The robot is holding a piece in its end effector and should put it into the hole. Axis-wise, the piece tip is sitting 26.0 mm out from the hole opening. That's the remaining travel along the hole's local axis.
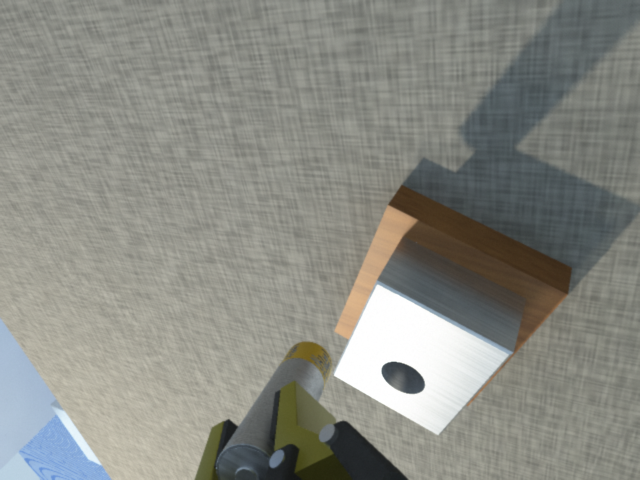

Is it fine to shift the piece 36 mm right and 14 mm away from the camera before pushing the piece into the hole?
No. Tilt the piece's rear end 4.5° left and 26.3° away from the camera, pivoting on its leading end. Then make that move, and slide it straight in.

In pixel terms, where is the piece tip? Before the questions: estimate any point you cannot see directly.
[309, 363]

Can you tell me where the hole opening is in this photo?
[402, 377]

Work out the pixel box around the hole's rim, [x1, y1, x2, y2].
[380, 361, 425, 394]

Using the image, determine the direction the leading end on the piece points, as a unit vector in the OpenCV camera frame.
[0.23, -0.22, 0.95]

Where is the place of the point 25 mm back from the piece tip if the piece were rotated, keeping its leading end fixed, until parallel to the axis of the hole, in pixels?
[276, 414]

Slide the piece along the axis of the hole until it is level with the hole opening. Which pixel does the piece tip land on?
[337, 318]
